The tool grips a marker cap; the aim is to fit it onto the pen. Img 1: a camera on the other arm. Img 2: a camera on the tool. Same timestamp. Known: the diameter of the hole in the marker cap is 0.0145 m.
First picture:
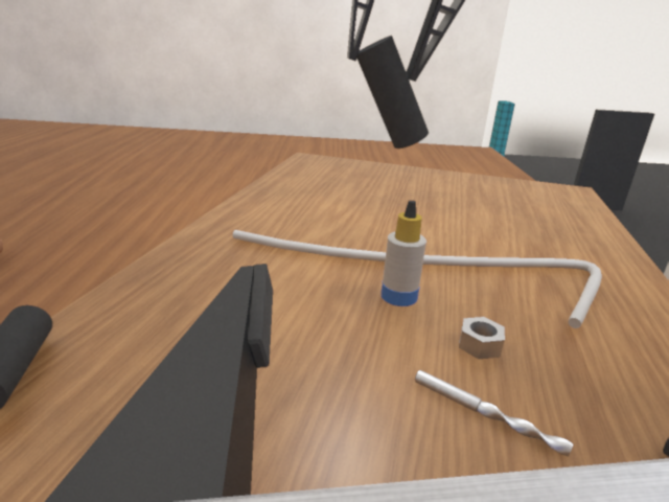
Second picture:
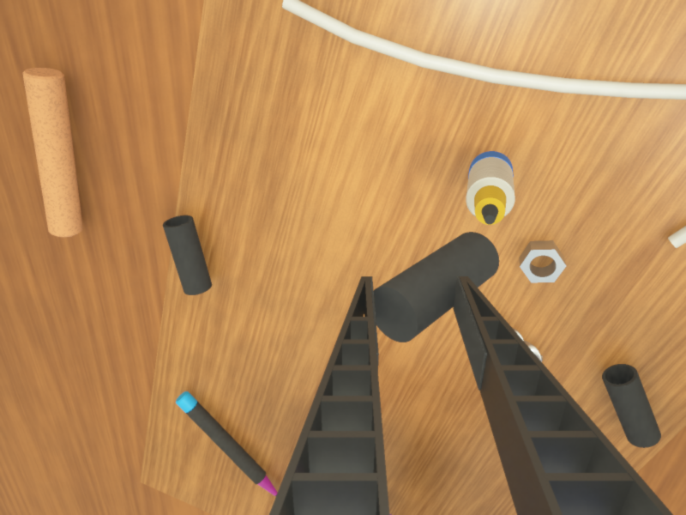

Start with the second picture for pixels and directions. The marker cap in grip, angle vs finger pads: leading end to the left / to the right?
right
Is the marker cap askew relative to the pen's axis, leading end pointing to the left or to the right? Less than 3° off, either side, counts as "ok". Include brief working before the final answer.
Leading end at (476, 255)
30 mm back along its center line: (426, 290)
If it were straight, that would be at (472, 303)
The difference has a component of 47.8 px to the left
At about 3.32 px/mm, that's 47.8 / 3.32 = 14.4 mm
Its tail end leans asin(14.4 / 30) = 29° that way, so its leading end points to the right
Answer: right
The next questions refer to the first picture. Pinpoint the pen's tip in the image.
(412, 201)
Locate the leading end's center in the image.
(411, 139)
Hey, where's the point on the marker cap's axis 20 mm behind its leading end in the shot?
(395, 101)
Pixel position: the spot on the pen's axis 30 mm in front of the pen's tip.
(420, 143)
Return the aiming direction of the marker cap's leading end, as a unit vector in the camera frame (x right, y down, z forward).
[0.43, 0.80, 0.41]
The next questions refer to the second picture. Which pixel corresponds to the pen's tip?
(489, 219)
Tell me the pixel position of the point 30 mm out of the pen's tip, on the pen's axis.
(489, 255)
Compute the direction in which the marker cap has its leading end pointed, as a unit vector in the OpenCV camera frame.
[0.68, -0.36, 0.63]
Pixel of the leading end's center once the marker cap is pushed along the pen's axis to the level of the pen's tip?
(478, 218)
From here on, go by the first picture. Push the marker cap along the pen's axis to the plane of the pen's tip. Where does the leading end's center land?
(403, 200)
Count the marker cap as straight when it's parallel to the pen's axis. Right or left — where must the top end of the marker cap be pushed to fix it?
It must be pushed to the right.
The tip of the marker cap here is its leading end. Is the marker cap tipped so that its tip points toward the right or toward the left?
Its tip points toward the right.
